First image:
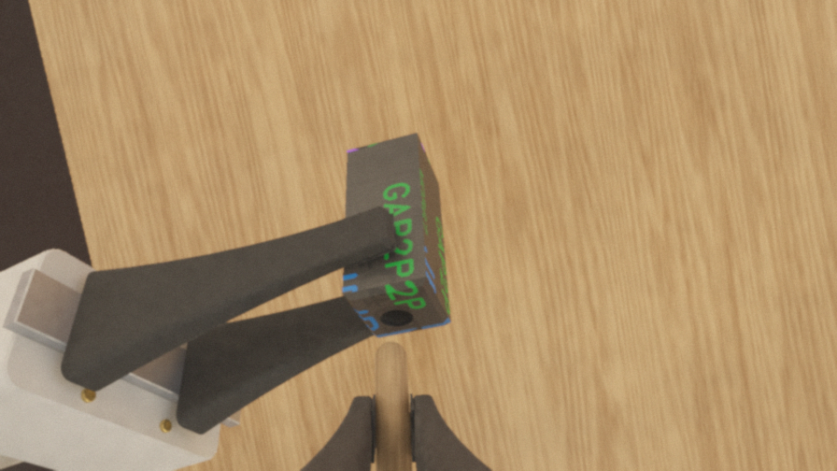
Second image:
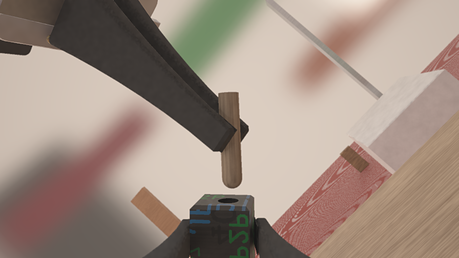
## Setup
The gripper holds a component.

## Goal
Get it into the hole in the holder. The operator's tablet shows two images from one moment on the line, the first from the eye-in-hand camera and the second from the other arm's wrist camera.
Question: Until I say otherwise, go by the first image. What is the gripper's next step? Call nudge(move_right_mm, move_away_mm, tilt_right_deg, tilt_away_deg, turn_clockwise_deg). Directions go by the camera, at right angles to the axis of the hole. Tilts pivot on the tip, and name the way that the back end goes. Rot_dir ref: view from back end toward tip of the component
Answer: nudge(2.1, -3.5, -1, 2, 0)
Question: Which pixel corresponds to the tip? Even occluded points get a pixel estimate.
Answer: [390, 343]
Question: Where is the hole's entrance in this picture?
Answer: [396, 318]
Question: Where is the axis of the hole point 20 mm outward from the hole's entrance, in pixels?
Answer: [398, 380]
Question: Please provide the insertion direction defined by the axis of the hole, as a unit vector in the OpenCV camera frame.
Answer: [-0.05, -0.79, 0.61]
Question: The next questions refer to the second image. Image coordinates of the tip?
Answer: [232, 188]
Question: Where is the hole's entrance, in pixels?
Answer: [228, 200]
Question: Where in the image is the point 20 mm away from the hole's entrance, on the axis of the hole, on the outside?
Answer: [227, 158]
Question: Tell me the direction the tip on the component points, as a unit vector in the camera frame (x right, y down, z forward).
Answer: [0.04, 1.00, 0.01]
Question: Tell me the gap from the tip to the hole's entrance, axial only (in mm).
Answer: 6.6 mm
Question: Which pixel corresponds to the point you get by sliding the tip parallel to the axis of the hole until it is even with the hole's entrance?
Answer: [232, 202]
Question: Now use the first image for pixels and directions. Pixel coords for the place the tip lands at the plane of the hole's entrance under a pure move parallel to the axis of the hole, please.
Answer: [390, 324]
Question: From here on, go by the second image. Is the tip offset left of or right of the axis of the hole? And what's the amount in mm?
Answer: right, 2.2 mm
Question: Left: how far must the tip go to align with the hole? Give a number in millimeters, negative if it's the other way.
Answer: 2.2
